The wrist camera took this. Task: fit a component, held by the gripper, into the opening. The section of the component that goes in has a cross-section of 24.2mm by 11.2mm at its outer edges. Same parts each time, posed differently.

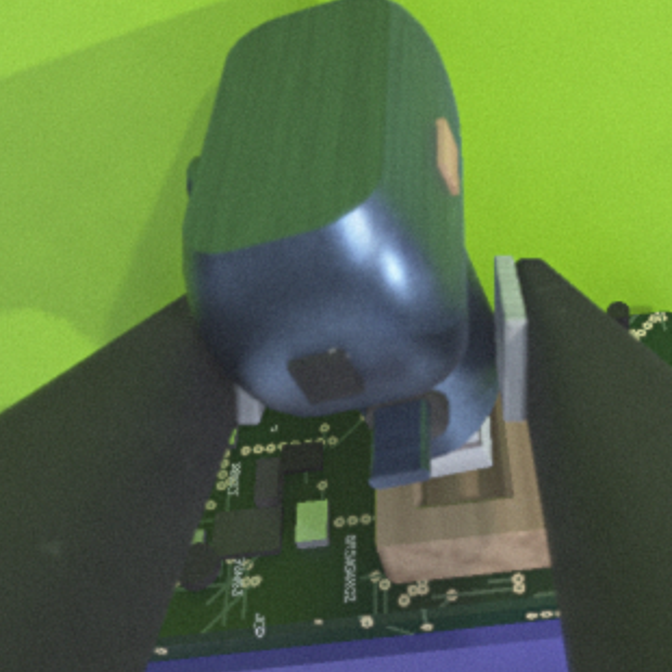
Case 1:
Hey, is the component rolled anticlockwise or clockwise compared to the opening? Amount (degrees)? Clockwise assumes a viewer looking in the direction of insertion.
3° clockwise
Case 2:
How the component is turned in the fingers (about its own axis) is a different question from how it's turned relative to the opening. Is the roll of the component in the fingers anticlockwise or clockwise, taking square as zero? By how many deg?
0°
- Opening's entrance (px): (457, 423)

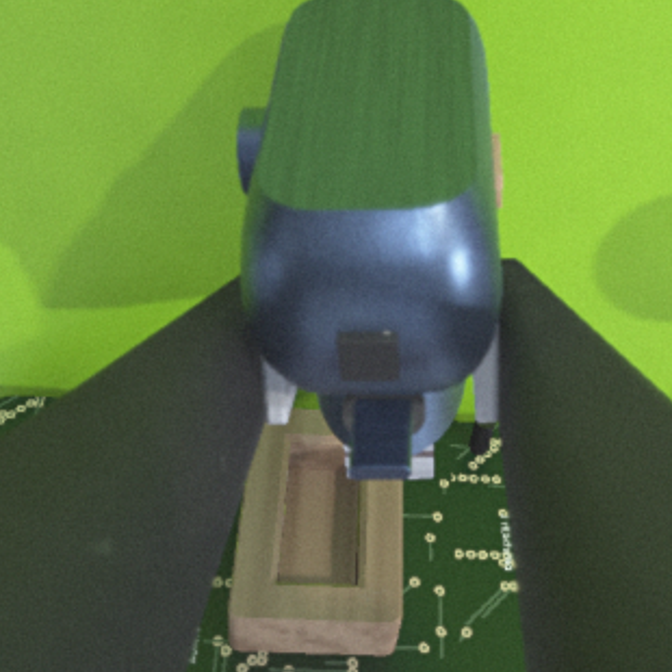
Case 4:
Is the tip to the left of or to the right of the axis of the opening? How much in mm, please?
8.5 mm right
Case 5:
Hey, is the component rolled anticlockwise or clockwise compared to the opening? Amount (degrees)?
2° clockwise
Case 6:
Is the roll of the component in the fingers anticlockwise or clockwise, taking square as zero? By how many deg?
0°
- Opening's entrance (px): (322, 506)

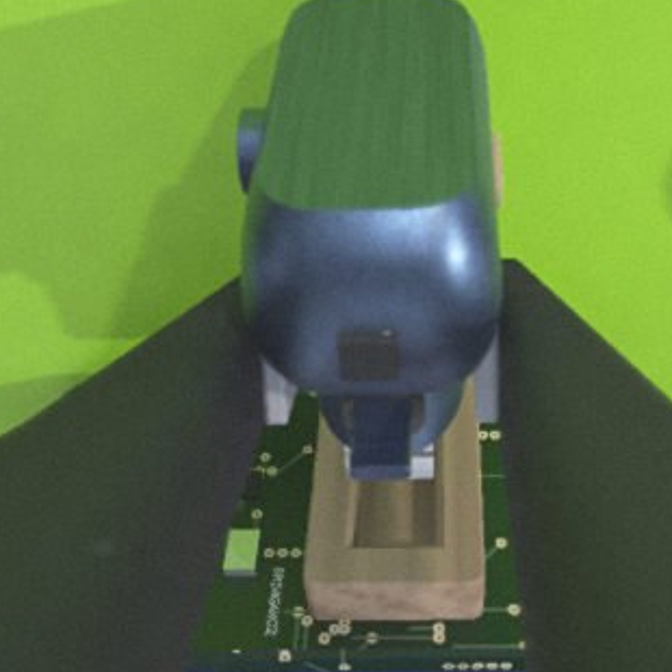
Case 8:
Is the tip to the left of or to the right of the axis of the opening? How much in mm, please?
0.0 mm
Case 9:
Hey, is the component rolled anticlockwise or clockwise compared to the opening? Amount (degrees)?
0°
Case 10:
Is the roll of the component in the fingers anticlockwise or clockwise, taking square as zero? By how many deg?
0°
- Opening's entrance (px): (397, 467)

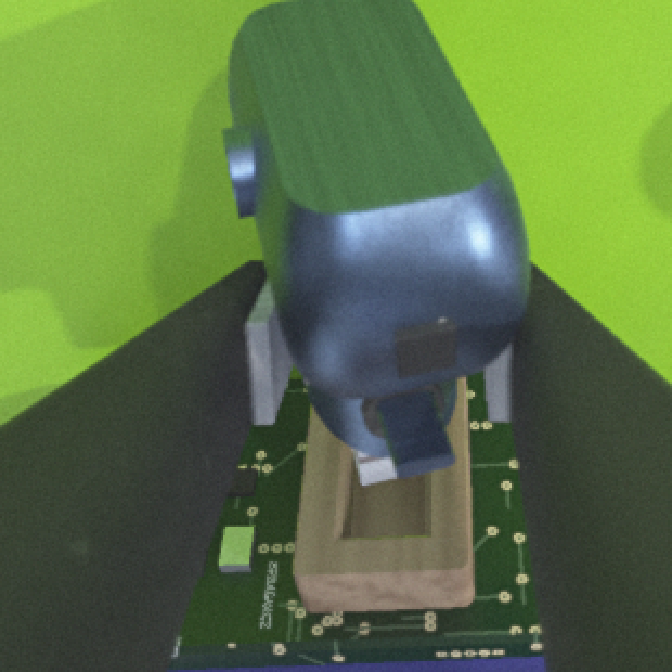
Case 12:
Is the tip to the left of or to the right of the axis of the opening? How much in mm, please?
0.8 mm right
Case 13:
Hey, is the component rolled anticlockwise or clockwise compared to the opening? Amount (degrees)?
16° anticlockwise
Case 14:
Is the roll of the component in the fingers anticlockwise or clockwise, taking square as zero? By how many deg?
16° anticlockwise
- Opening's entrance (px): (385, 460)

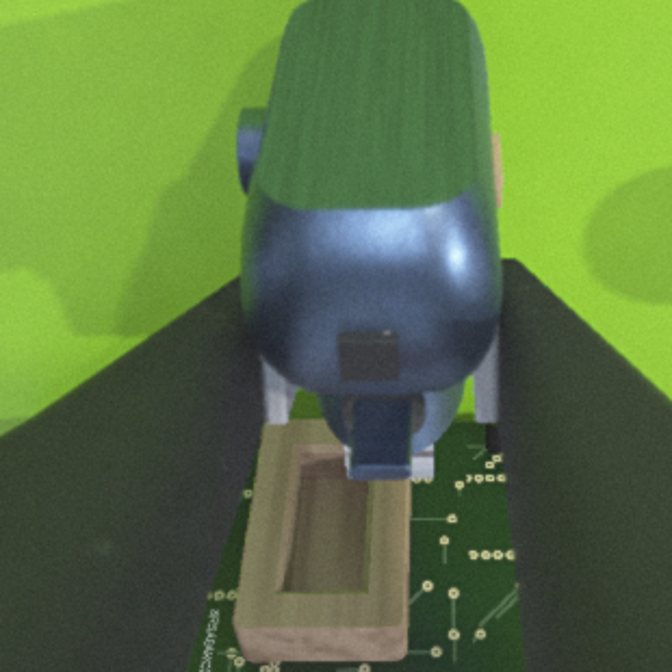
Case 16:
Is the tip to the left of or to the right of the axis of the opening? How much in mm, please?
11.2 mm right
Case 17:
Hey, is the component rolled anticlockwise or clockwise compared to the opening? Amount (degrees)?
0°
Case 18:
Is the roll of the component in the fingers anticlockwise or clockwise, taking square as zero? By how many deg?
0°
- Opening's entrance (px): (328, 514)

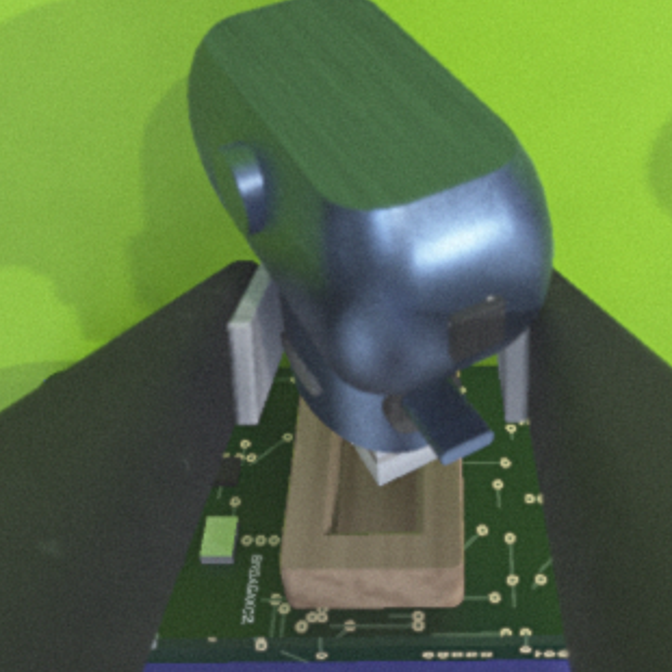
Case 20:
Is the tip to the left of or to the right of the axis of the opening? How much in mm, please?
0.2 mm right
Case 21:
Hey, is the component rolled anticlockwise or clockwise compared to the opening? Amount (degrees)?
30° anticlockwise
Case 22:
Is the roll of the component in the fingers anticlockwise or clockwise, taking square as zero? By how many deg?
30° anticlockwise
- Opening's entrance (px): (376, 453)
